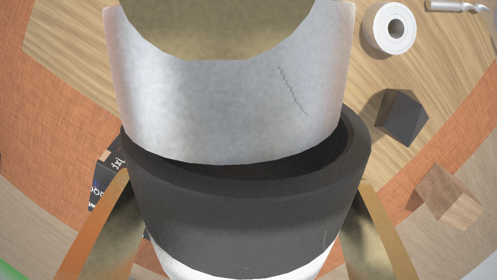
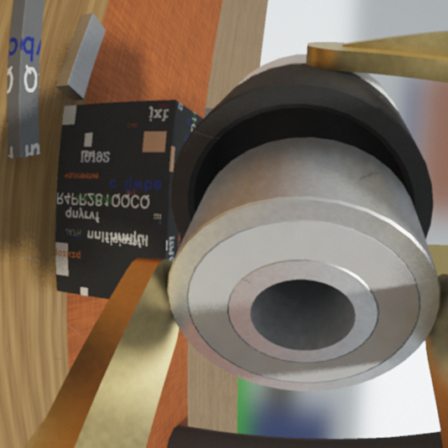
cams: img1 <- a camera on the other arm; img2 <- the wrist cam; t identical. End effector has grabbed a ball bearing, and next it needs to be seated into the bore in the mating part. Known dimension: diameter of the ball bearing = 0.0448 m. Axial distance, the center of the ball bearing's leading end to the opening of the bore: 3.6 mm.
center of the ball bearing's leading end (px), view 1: [230, 98]
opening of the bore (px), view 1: [246, 110]
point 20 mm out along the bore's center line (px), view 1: [251, 18]
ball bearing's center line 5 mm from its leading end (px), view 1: [229, 75]
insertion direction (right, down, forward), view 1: [-0.04, 0.86, 0.51]
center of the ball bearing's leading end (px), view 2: [306, 241]
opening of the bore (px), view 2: [299, 216]
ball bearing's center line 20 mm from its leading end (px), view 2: [302, 314]
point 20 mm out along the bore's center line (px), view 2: [290, 279]
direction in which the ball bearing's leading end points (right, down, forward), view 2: [0.02, -0.56, 0.83]
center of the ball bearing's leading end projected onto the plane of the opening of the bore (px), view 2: [307, 232]
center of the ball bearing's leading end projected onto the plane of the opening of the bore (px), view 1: [230, 113]
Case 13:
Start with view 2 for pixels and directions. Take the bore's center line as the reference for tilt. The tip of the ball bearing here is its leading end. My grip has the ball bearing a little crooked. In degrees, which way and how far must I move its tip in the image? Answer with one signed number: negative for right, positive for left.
-2°
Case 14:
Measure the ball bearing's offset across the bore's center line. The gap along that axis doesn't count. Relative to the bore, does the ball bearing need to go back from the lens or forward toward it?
Forward toward the lens, 3 mm.
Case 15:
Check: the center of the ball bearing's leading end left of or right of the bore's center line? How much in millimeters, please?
right, 2 mm
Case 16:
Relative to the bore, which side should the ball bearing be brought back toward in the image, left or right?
Left
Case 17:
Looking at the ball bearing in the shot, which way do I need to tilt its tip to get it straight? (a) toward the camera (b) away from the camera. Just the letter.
b
